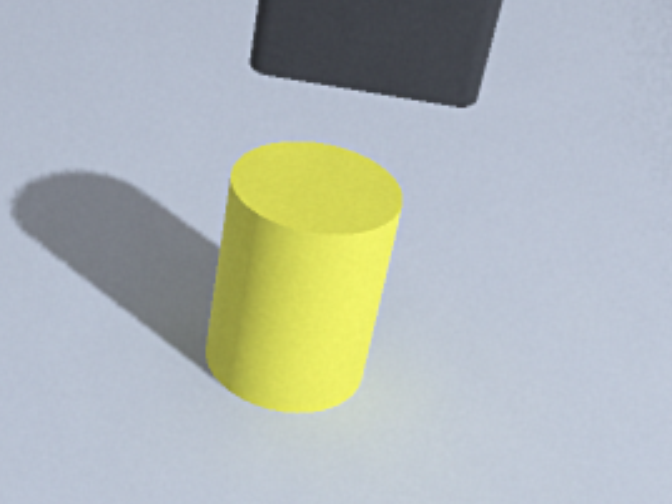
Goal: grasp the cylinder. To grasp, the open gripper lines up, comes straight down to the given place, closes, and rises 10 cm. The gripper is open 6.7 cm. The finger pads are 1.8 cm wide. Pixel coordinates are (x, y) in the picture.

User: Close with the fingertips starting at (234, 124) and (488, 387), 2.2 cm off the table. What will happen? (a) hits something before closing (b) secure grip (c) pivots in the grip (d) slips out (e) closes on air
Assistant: b
